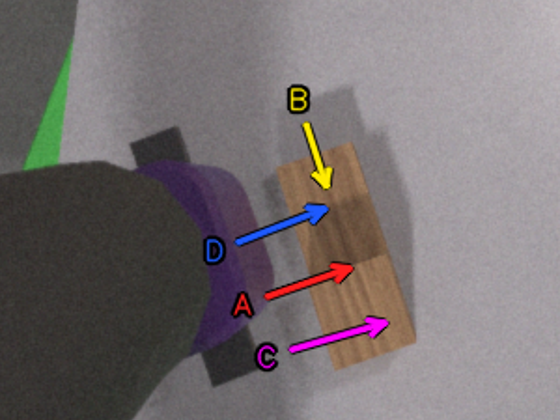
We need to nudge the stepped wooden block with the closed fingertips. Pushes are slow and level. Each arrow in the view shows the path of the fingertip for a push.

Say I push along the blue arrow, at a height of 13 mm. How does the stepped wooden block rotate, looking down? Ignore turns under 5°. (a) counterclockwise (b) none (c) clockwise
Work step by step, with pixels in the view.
The push goes from [238, 242] to [324, 209].
In the view, it goes mostly right.
The center of mass is at [350, 267].
The push's line passes above the center of mass.
Pushing right, above the center of mass, turns it clockwise.
Answer: c
